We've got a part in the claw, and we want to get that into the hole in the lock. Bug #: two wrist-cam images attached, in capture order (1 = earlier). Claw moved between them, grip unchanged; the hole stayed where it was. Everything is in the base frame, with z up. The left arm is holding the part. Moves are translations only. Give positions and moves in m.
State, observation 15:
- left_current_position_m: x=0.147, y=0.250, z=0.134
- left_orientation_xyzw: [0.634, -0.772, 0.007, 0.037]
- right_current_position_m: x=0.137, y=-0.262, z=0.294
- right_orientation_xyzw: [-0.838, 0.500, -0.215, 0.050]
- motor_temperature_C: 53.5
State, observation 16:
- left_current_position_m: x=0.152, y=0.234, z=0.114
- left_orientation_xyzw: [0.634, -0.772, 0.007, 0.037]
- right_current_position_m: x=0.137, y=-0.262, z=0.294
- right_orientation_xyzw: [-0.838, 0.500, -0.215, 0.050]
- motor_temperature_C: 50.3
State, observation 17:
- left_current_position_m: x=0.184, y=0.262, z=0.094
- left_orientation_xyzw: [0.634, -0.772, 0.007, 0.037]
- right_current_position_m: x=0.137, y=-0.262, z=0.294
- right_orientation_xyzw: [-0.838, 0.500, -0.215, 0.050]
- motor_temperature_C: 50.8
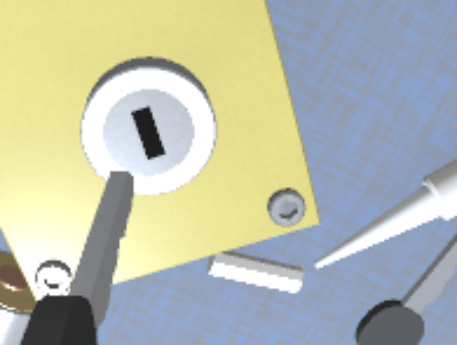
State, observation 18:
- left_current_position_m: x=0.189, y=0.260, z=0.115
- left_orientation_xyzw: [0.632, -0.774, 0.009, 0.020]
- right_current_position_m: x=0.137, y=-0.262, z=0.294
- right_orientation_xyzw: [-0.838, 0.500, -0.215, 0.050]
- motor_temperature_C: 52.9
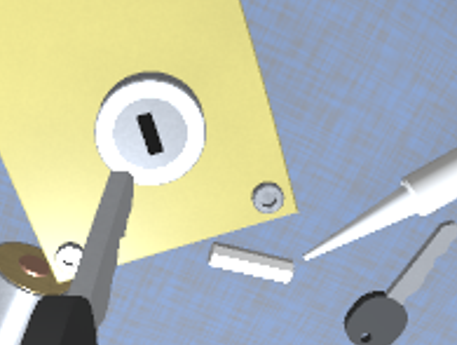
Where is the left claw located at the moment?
x=0.189, y=0.260, z=0.115
